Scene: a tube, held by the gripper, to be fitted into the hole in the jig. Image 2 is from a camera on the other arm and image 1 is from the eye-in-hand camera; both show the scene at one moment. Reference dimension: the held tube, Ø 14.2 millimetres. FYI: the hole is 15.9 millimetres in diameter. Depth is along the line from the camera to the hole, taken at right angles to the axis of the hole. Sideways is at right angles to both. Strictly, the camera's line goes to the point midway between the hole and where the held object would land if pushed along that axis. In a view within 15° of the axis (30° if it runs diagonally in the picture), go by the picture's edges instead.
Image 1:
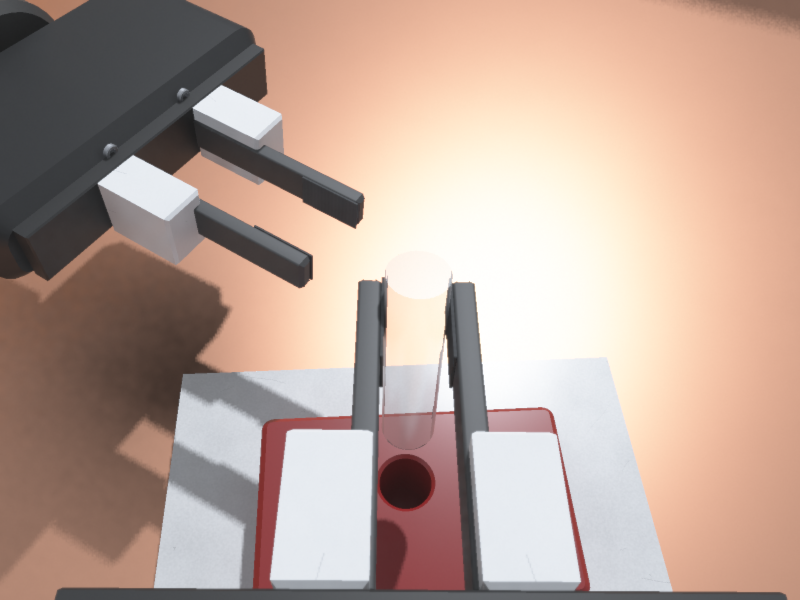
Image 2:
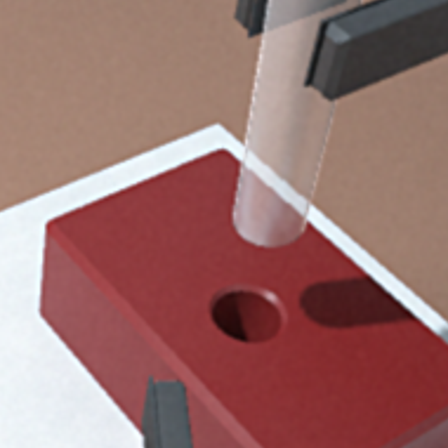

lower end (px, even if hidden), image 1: [407, 428]
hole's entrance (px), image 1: [405, 481]
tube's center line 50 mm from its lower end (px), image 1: [416, 304]
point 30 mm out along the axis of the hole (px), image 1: [409, 440]
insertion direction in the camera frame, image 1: [-0.03, 0.59, 0.81]
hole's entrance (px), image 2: [248, 313]
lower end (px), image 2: [268, 223]
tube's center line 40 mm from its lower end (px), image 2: [303, 55]
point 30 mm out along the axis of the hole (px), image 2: [281, 214]
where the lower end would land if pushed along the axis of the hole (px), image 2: [236, 320]
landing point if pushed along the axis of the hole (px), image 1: [404, 470]
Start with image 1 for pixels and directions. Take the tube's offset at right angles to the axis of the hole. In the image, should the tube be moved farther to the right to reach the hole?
Yes
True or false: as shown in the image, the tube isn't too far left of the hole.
False
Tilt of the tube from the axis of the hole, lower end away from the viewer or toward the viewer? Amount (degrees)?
toward, 7°
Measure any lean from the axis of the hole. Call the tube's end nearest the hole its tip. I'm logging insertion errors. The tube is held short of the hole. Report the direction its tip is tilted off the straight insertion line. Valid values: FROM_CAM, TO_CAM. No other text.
TO_CAM
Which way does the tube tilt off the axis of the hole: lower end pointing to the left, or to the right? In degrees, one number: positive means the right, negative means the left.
1
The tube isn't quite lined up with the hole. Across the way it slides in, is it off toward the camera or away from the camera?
away
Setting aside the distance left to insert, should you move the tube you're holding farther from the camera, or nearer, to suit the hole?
Nearer
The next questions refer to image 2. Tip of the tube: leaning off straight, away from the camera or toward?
Away
